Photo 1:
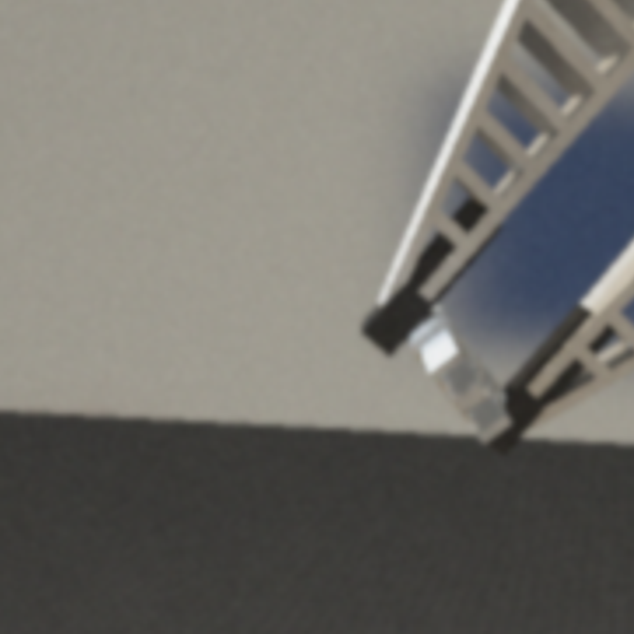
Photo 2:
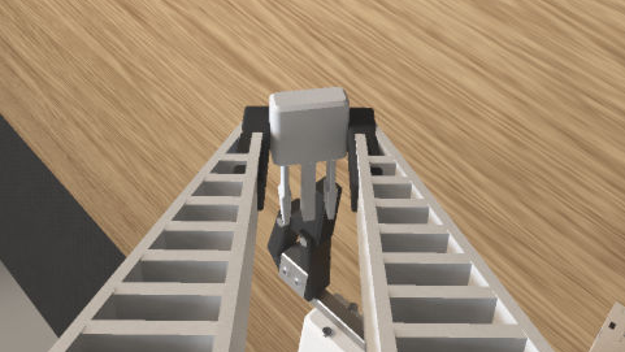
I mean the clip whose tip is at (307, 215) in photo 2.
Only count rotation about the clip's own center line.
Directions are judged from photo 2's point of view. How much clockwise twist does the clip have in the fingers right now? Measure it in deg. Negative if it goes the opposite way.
-11

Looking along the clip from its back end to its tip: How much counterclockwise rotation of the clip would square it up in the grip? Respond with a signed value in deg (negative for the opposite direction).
-11
